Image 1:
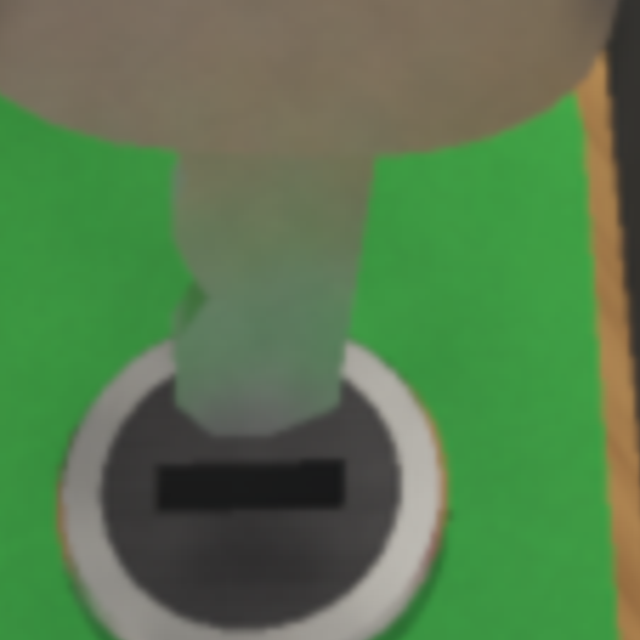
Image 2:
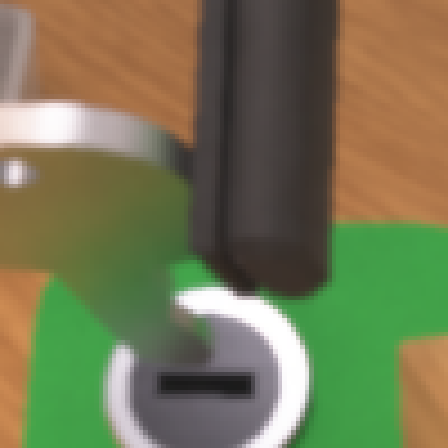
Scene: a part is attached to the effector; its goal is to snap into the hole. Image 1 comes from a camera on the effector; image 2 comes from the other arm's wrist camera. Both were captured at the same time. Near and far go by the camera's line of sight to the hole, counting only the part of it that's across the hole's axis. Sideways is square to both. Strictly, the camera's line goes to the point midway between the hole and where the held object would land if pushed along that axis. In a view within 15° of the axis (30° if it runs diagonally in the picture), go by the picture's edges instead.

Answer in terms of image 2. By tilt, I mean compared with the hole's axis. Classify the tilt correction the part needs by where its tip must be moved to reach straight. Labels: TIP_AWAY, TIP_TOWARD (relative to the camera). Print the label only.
TIP_AWAY
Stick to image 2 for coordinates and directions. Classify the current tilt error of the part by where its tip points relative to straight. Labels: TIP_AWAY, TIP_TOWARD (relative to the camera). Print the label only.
TIP_TOWARD
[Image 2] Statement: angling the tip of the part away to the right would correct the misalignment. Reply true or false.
false
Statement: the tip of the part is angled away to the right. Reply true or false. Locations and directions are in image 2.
true
